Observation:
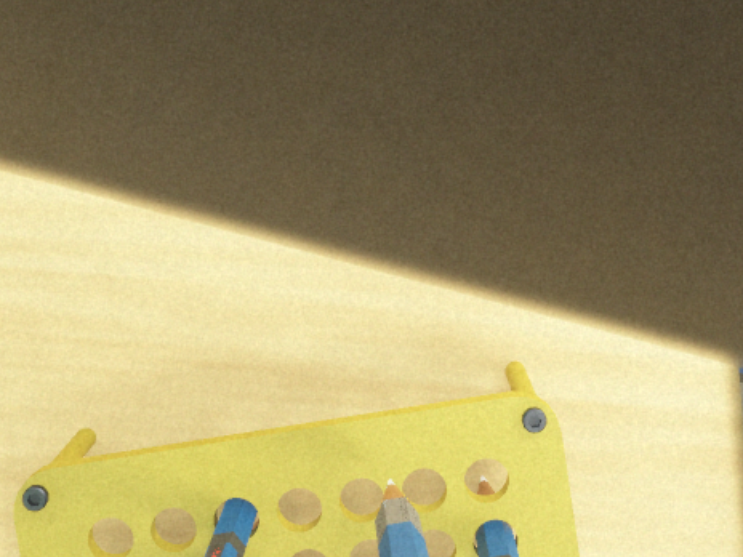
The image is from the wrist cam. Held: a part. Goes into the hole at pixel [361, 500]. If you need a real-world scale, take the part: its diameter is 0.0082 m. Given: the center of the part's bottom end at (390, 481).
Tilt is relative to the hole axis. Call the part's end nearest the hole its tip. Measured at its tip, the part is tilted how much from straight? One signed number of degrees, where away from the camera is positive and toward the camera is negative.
+3°

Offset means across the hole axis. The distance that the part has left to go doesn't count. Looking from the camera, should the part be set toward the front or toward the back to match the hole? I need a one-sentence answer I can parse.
It should be set toward the back.

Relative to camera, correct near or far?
Far

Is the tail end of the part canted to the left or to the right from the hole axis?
right
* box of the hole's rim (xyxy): [339, 478, 384, 522]
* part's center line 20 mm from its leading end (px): (397, 519)
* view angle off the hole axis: 24 degrees
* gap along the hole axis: 8.8 mm
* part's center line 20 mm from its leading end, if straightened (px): (389, 526)
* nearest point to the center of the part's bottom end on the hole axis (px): (360, 518)
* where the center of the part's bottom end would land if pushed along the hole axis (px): (390, 464)
